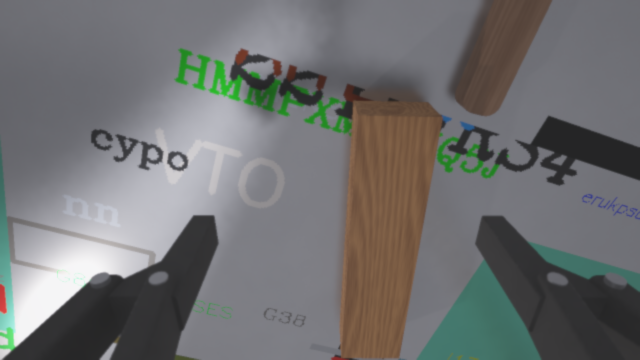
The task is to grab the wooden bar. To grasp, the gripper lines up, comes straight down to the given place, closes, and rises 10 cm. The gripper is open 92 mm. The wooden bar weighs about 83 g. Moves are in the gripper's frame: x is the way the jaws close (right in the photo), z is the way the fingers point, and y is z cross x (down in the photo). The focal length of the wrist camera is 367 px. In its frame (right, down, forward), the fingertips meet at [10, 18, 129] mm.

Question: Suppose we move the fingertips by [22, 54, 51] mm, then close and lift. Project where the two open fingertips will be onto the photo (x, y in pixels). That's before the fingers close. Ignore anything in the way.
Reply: [294, 257] and [463, 258]

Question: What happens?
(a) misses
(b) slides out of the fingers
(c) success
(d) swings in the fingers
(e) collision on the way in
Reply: c

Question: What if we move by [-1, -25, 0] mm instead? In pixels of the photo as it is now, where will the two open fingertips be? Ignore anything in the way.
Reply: [203, 166] and [490, 167]

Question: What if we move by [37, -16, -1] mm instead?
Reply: [322, 190] and [601, 191]
